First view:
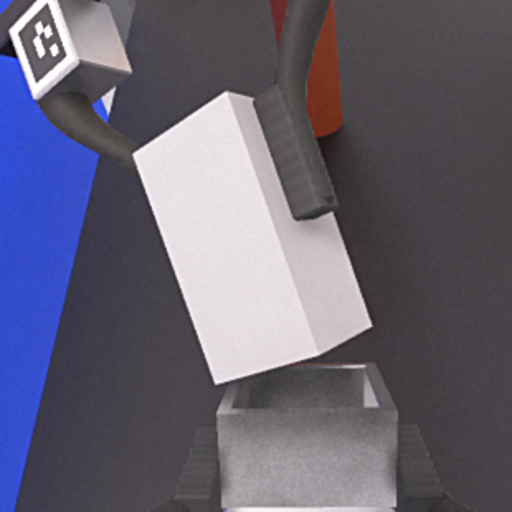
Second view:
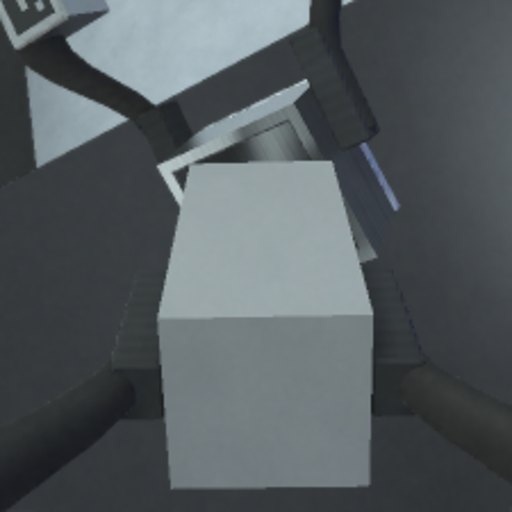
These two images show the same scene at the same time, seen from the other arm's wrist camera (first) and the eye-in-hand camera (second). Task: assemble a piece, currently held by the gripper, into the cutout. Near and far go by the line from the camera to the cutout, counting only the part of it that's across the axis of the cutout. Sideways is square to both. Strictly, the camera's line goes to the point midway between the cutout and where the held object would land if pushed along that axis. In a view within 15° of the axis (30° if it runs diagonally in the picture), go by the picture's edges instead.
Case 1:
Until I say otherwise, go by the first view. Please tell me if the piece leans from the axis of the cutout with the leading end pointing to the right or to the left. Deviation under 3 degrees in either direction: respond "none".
Right
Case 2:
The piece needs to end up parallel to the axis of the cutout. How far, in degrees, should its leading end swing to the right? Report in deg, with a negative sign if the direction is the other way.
-18.2
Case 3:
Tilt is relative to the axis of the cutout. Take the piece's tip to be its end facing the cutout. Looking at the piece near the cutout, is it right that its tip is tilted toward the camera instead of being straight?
Yes
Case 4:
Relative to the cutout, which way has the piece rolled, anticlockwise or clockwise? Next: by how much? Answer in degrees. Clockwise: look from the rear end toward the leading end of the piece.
Clockwise, 28.7 degrees
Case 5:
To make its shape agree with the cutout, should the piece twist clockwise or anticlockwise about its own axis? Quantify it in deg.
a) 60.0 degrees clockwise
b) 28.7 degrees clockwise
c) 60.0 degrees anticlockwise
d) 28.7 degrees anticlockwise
d
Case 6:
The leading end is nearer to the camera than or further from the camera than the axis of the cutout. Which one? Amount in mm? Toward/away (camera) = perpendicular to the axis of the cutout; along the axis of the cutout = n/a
Further, 1.1 mm
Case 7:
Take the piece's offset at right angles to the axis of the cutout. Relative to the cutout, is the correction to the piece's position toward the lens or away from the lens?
Toward the lens
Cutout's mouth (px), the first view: [306, 384]
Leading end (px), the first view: [296, 354]
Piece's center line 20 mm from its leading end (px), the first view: [264, 263]
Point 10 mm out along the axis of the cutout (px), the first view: [305, 337]
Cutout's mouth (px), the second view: [262, 209]
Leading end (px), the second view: [262, 226]
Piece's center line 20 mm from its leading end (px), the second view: [264, 283]
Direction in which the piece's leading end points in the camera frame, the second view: [0.02, -0.32, 0.95]
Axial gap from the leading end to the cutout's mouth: 6.2 mm
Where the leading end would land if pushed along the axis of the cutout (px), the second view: [273, 211]
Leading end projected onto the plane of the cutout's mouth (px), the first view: [297, 383]
